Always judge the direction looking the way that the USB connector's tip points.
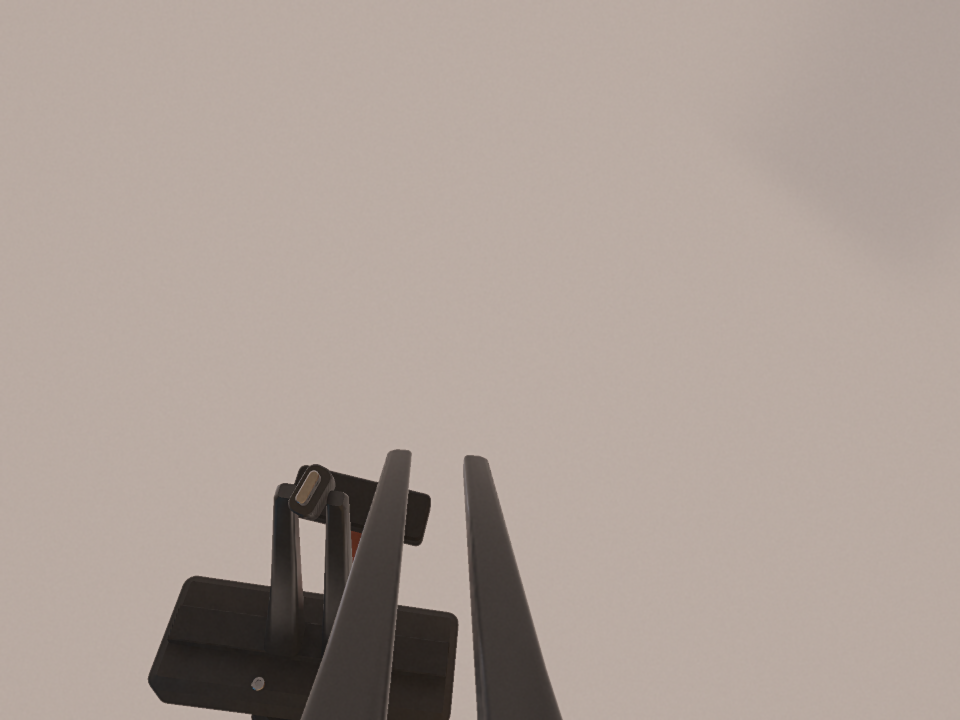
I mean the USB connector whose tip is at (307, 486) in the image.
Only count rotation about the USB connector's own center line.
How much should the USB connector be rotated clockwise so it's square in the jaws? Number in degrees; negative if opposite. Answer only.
18

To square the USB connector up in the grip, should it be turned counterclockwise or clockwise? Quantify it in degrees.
clockwise, 18°
